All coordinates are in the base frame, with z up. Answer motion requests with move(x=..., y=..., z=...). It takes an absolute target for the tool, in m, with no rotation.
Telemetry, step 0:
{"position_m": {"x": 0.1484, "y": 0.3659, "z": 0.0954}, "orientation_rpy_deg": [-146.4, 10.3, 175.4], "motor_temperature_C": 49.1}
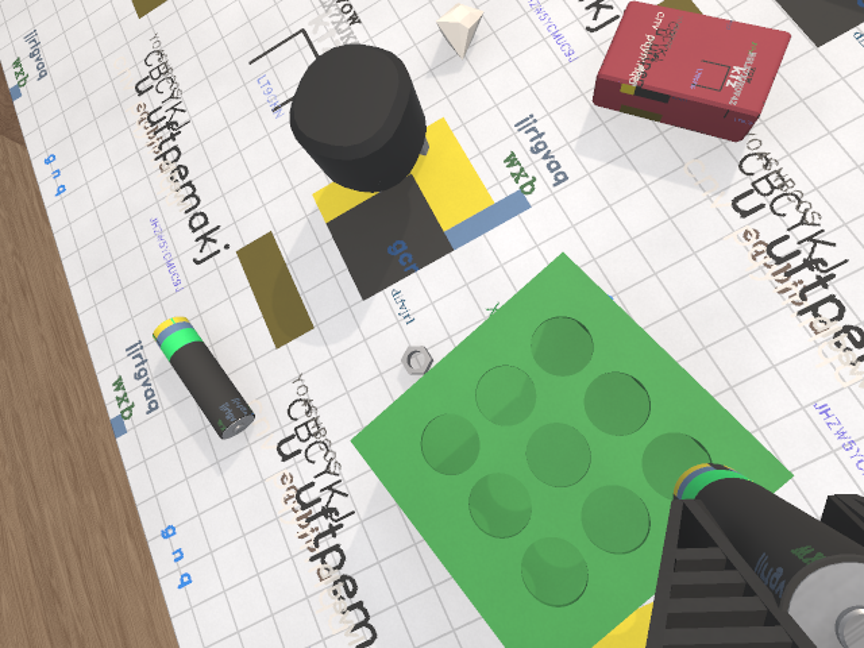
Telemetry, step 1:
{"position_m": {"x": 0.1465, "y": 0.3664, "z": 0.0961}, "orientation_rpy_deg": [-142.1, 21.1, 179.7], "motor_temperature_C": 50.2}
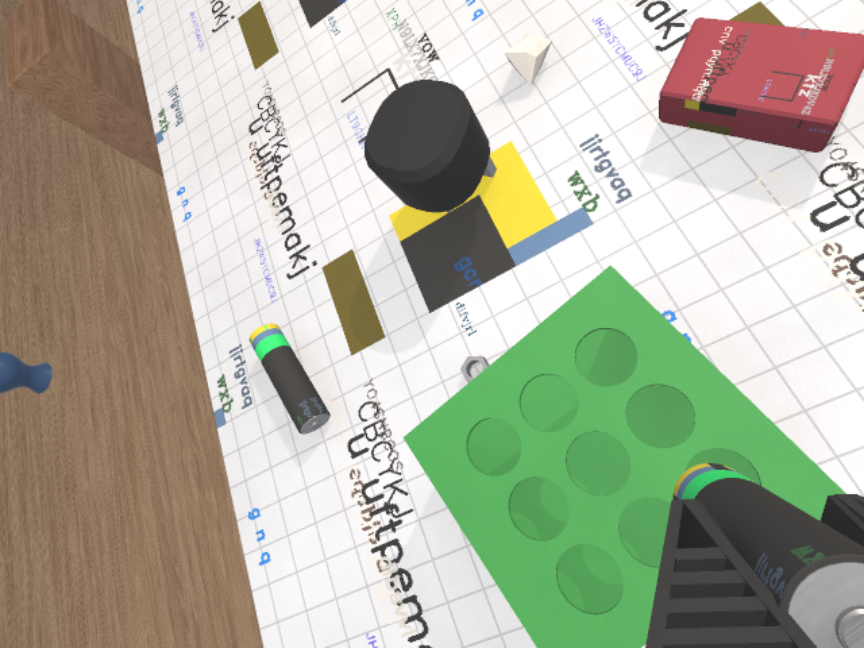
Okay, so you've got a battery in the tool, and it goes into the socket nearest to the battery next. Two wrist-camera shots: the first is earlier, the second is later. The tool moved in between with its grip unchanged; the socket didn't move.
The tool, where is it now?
{"x": 0.1465, "y": 0.3664, "z": 0.0961}

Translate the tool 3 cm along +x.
move(x=0.1765, y=0.3664, z=0.0961)
